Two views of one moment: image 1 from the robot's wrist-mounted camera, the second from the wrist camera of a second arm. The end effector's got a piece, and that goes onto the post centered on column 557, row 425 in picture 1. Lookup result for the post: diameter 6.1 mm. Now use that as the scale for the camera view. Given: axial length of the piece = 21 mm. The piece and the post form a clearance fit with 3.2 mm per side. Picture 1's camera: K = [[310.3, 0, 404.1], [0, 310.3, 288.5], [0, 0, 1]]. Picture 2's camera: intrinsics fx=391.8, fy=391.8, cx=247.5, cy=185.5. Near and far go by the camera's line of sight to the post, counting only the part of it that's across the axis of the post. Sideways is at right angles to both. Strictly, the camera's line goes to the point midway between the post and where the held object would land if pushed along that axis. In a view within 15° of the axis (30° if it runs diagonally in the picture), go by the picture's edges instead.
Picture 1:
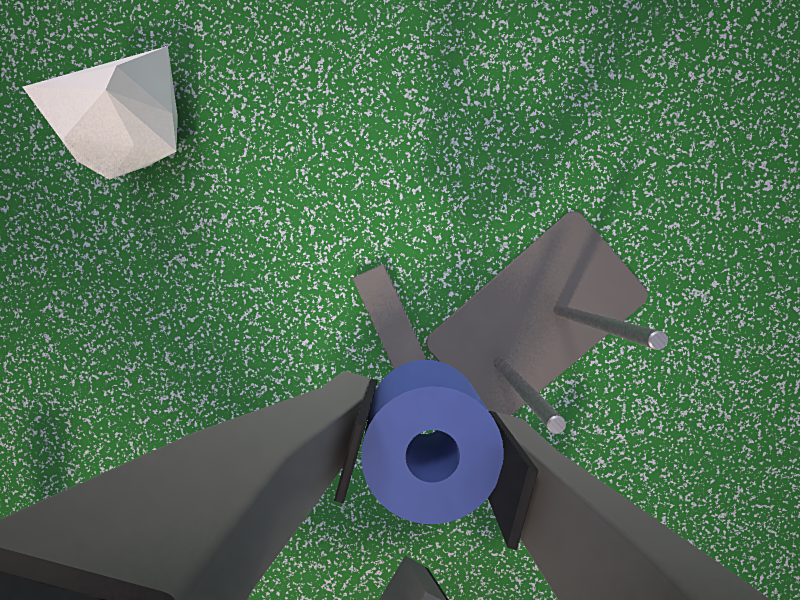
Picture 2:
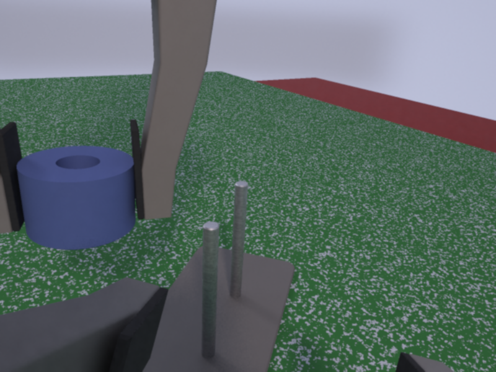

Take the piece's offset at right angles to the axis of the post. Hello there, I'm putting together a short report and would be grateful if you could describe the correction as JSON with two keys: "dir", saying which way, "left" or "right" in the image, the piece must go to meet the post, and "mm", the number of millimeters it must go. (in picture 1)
{"dir": "right", "mm": 34.4}
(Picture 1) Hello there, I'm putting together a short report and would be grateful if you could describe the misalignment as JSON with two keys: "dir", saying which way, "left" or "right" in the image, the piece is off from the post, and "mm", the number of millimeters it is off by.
{"dir": "left", "mm": 34.4}
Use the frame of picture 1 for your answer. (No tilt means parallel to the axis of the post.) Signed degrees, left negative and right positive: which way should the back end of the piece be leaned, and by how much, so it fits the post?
-2.4°
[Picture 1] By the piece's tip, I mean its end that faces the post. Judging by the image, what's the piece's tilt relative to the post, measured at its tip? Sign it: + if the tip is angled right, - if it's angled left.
-2.4°
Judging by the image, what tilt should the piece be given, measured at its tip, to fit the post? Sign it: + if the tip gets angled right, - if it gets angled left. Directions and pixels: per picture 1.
2.4°
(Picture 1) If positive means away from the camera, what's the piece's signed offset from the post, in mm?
-27.2 mm
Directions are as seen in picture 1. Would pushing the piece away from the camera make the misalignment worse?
No
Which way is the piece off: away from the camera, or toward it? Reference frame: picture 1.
toward
